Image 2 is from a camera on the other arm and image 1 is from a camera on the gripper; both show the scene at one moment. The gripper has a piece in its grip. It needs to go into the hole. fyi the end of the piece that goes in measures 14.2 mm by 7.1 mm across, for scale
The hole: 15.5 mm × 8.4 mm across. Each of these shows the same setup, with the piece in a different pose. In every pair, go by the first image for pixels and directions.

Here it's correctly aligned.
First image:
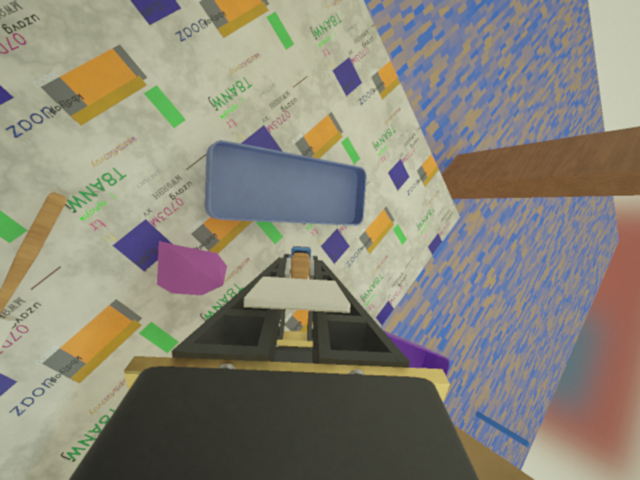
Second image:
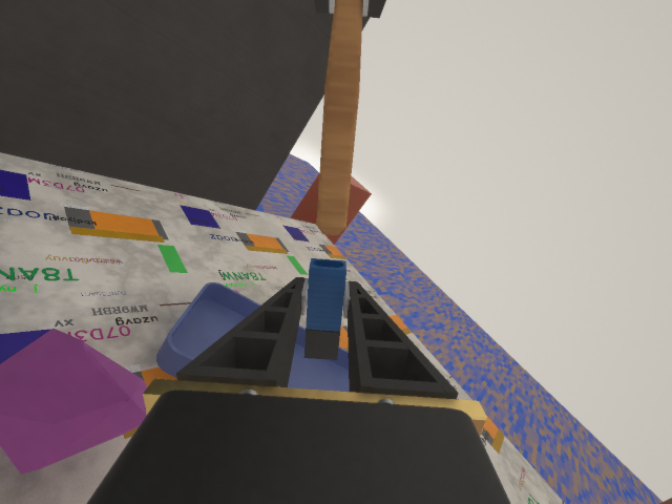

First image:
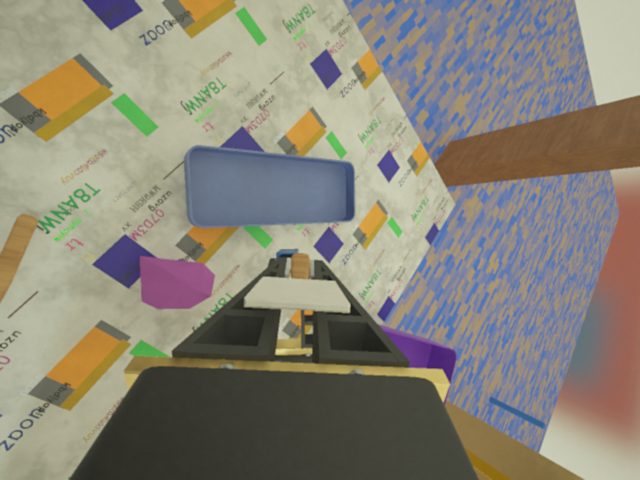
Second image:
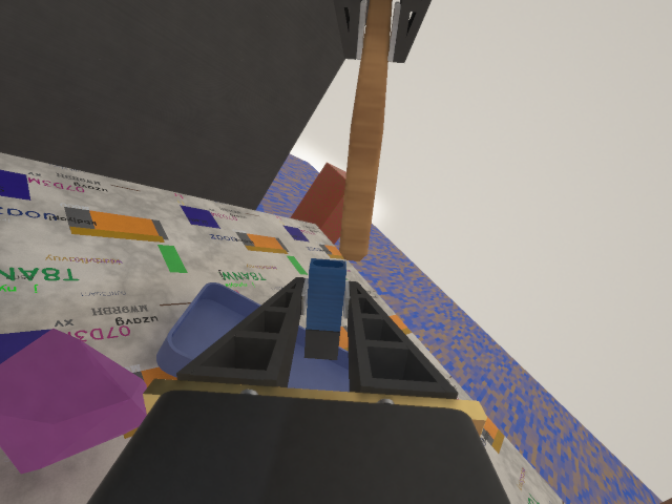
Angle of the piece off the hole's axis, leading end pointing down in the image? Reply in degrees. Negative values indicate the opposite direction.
0
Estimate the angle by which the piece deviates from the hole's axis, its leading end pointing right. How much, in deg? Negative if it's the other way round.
0
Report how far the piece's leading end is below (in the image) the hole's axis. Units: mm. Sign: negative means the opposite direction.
-2
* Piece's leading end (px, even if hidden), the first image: [300, 256]
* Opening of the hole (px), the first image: [286, 259]
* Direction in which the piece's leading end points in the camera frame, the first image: [-0.06, -0.03, 1.00]

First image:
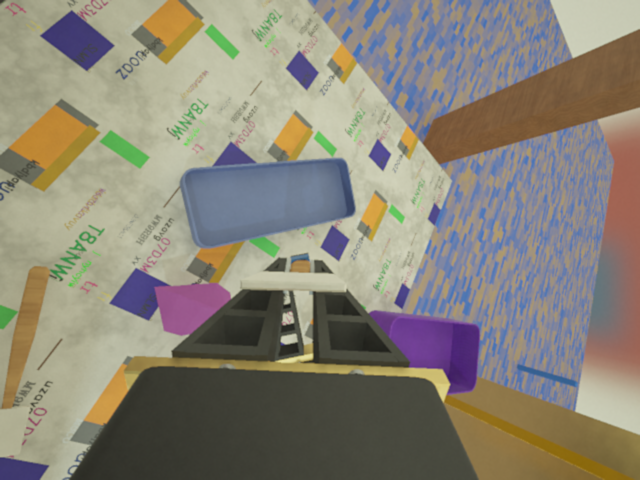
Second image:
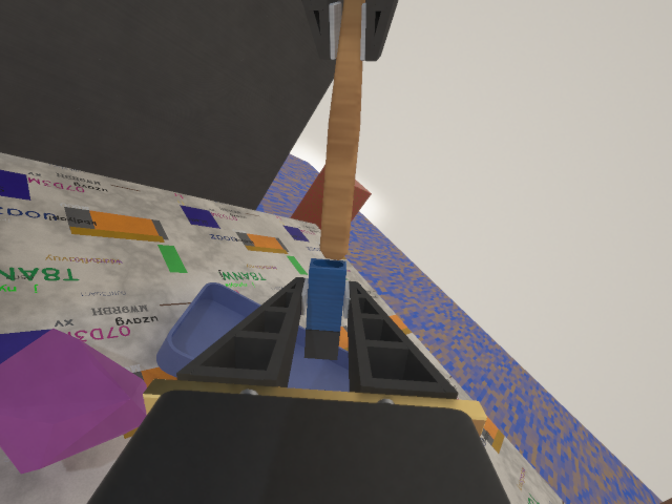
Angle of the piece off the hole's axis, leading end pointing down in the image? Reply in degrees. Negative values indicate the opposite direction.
+4
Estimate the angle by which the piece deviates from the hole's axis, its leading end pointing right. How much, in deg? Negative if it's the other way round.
+1
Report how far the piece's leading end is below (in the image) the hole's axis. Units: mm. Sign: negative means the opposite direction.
-1
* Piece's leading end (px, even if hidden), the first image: [302, 264]
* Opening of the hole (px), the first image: [299, 264]
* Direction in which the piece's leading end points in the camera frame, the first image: [-0.05, 0.05, 1.00]

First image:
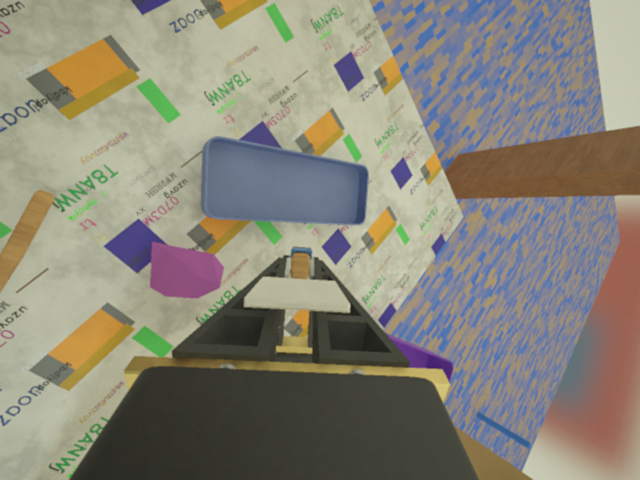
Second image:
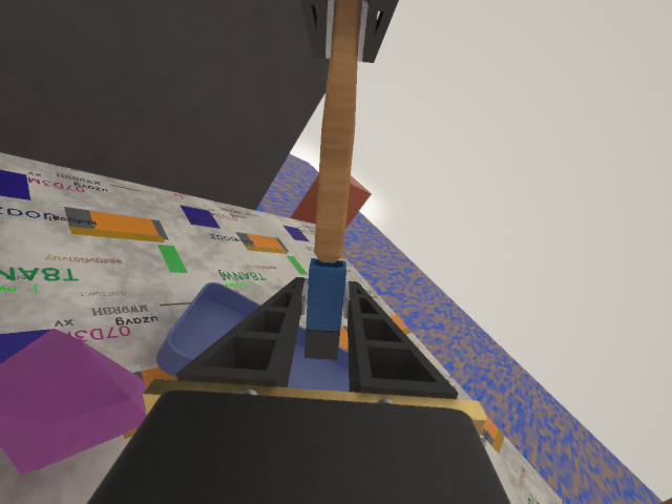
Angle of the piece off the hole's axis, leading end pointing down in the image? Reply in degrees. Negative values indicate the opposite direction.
0
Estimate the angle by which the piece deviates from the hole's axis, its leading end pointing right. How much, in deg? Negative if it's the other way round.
0
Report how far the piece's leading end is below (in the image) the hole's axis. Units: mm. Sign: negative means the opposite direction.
0
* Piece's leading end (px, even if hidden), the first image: [300, 256]
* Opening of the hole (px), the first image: [301, 256]
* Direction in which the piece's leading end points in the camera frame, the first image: [-0.06, -0.03, 1.00]

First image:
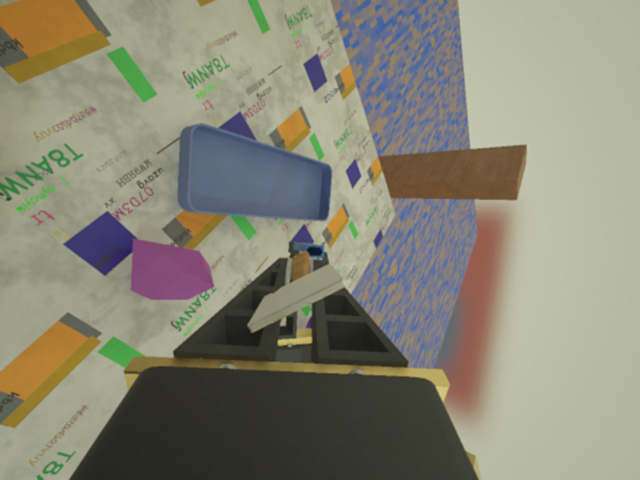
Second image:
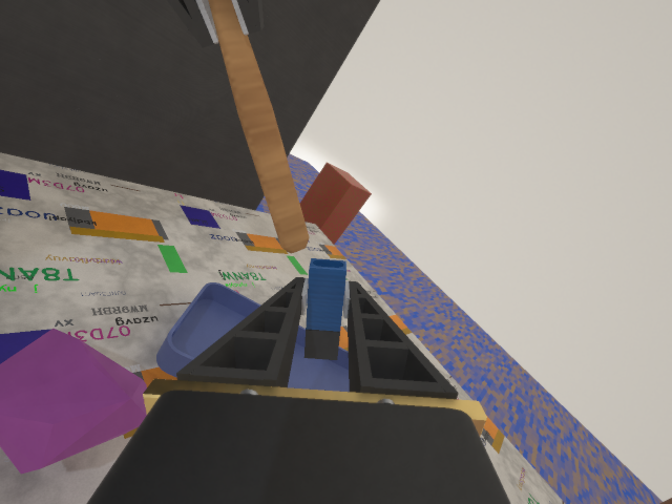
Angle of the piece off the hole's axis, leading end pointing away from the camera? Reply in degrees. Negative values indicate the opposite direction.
+18
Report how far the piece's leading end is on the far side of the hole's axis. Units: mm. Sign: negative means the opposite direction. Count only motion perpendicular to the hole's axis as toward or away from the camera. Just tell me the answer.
-14
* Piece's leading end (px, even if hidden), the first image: [300, 256]
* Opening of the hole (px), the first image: [314, 251]
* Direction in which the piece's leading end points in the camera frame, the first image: [-0.06, -0.03, 1.00]
